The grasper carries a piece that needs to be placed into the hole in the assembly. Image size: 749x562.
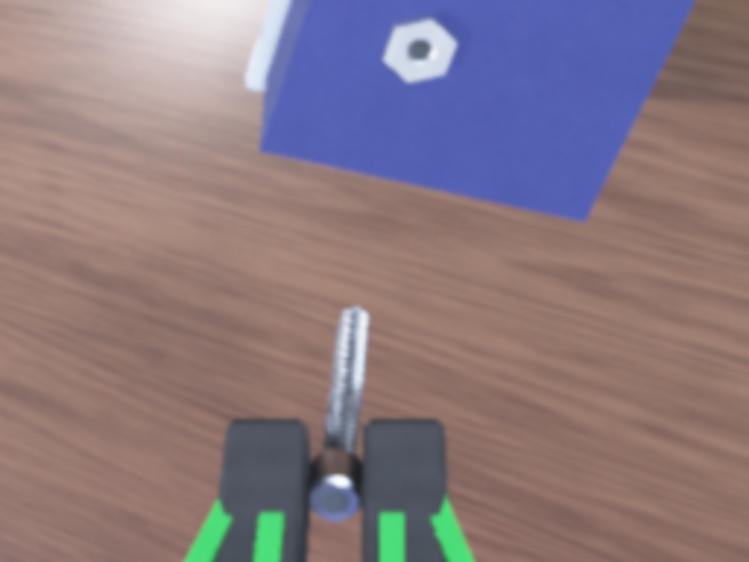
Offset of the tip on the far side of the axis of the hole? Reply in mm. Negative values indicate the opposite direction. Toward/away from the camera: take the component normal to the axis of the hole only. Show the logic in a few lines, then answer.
Tip at [354, 318], hole at [420, 51]
Gap along the axis ≈ 39.5 mm
Pushed straight in, it lands at [342, 93]
Its miss has a component of 31.1 px away from the camera
Scale that way ≈ 5.98 px/mm
Offset = 31.1 / 5.98 = 5.2 mm
=> 5.2
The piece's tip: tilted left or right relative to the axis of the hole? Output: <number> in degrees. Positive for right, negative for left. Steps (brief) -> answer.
Tip at [354, 318]
20 mm back along its center line: [334, 500]
If it were straight, that would be at [364, 514]
The difference has a component of 27.9 px left
At about 12.16 px/mm, that's 27.9 / 12.16 = 2.3 mm
Its back end leans asin(2.3 / 20) = 7° that way, so its tip points right
=> 7
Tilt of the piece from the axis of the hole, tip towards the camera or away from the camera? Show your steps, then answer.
Tip at [354, 318]
20 mm back along its center line: [334, 500]
If it were straight, that would be at [364, 514]
The difference has a component of 16.1 px towards the camera
At about 8.24 px/mm, that's 16.1 / 8.24 = 2.0 mm
Its back end leans asin(2.0 / 20) = 6° that way, so its tip points away from the camera
=> Away
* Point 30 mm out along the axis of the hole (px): [449, 198]
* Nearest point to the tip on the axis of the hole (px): [463, 263]
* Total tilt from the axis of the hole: 9°
